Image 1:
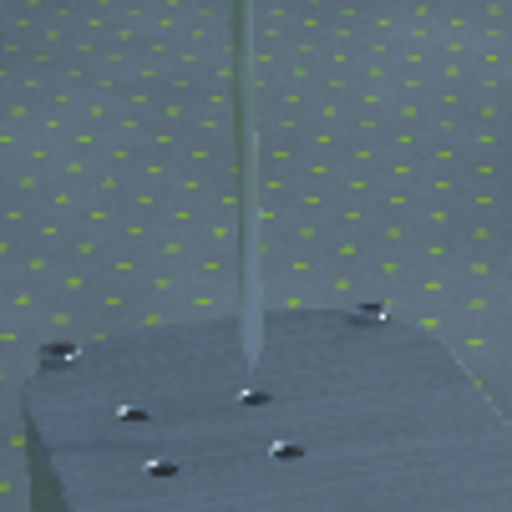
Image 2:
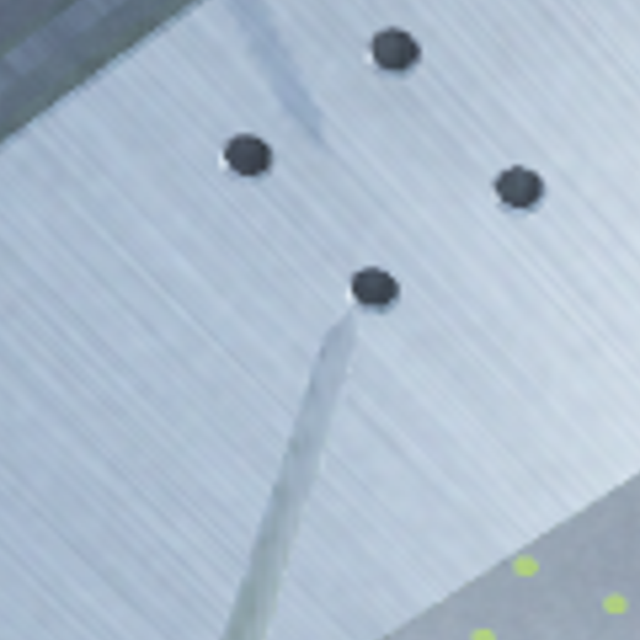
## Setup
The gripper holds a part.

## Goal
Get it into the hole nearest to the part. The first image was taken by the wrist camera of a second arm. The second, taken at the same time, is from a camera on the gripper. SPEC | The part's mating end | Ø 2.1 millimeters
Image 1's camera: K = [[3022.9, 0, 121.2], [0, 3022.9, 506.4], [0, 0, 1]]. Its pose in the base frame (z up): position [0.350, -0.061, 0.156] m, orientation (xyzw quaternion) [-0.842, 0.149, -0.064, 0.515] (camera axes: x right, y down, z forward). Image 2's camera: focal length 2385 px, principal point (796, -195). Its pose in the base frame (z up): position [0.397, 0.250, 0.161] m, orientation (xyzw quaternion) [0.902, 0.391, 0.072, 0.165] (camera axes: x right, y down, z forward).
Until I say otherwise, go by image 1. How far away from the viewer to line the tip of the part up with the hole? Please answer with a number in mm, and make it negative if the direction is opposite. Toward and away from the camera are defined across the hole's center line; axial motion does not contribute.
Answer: -1.4
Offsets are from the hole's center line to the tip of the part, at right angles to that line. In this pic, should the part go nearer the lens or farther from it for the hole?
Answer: Nearer
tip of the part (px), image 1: (253, 371)
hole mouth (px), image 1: (288, 449)
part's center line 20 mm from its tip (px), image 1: (246, 168)
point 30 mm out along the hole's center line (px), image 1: (281, 146)
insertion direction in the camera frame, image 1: [0.05, 0.89, 0.46]
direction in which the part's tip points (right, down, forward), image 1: [0.05, 0.88, 0.46]
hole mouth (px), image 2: (372, 291)
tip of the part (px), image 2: (351, 310)
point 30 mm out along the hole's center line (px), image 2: (276, 607)
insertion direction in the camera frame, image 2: [0.00, -0.35, 0.94]
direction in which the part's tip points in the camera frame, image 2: [0.00, -0.35, 0.94]
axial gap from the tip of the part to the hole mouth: 7.4 mm
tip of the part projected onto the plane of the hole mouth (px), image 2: (371, 245)
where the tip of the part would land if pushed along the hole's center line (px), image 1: (255, 443)
